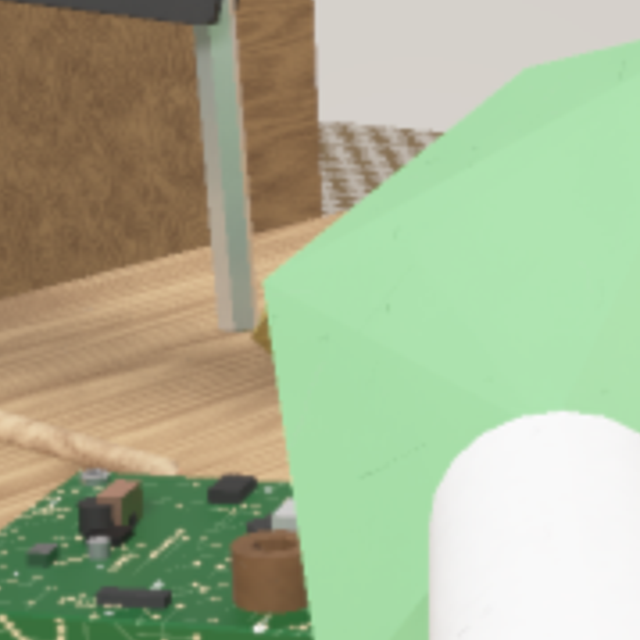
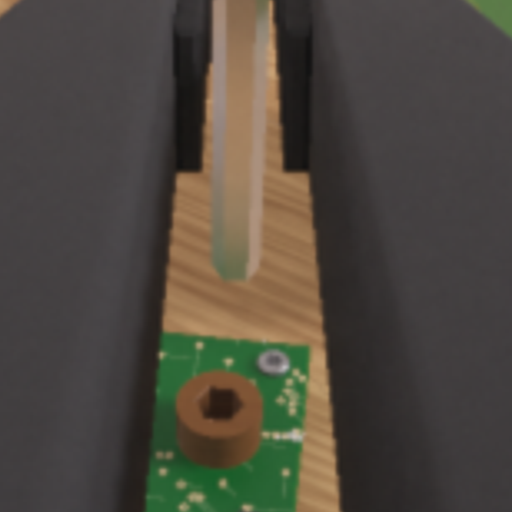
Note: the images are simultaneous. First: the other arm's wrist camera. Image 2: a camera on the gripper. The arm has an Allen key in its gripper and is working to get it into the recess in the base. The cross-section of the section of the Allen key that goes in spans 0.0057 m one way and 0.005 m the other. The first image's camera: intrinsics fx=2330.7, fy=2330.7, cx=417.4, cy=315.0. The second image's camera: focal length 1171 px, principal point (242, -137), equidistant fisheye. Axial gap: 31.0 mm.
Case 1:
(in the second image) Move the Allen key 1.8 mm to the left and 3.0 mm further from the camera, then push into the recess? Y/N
No. Roll the Allen key 6° clockwise, as seen from its top. Then make that move, and push it straight in.
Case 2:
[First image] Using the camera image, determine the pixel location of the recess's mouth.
(273, 543)
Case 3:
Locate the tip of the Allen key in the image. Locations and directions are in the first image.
(239, 328)
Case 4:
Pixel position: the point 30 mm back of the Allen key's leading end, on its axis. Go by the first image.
(221, 106)
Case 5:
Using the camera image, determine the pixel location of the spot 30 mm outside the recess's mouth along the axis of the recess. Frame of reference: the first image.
(263, 332)
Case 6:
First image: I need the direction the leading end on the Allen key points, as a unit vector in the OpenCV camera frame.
[0.06, 0.97, 0.22]
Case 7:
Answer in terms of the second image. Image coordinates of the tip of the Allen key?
(235, 267)
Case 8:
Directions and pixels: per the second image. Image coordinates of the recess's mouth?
(219, 403)
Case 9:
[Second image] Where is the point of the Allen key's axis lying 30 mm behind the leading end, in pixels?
(239, 72)
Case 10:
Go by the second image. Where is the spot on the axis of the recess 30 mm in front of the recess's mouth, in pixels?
(221, 255)
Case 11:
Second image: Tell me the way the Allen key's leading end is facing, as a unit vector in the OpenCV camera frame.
[-0.02, 0.88, 0.47]
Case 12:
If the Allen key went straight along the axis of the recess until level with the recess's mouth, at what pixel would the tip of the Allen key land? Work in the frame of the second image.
(231, 420)
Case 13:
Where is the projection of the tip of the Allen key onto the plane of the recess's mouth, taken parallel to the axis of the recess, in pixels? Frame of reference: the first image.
(250, 547)
